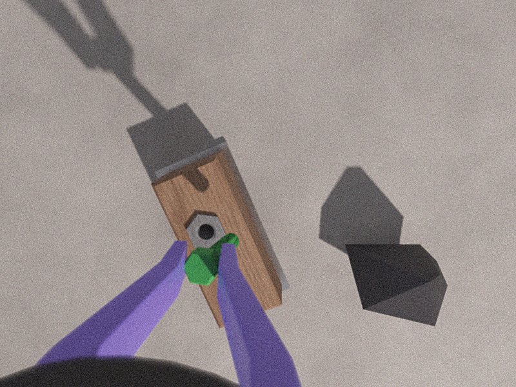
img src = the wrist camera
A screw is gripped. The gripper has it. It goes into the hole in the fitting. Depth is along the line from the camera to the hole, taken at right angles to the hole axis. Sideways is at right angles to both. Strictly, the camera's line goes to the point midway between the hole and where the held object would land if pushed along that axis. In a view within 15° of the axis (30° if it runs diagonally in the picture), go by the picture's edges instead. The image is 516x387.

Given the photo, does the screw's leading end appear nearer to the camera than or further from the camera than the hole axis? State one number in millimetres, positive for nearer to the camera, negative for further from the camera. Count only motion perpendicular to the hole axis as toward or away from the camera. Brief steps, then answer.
Leading end at (231, 240), hole at (205, 232)
Gap along the axis ≈ 22.5 mm
Pushed straight in, it lands at (235, 227)
Its miss has a component of 16.4 px nearer to the camera
Scale that way ≈ 1.87 px/mm
Offset = 16.4 / 1.87 = 8.8 mm
Final answer: 8.8
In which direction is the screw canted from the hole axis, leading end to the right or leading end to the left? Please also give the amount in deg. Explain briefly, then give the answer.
Leading end at (231, 240)
30 mm back along its center line: (211, 258)
If it were straight, that would be at (224, 263)
The difference has a component of 13.2 px to the left
At about 2.47 px/mm, that's 13.2 / 2.47 = 5.3 mm
Its tail end leans asin(5.3 / 30) = 10° that way, so its leading end points to the right
Final answer: 10° right
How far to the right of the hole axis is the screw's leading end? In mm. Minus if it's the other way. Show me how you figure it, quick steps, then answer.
Leading end at (231, 240), hole at (205, 232)
Gap along the axis ≈ 22.5 mm
Pushed straight in, it lands at (235, 227)
Its miss has a component of 25.7 px to the right
Scale that way ≈ 1.95 px/mm
Offset = 25.7 / 1.95 = 13.2 mm
Final answer: 13.2
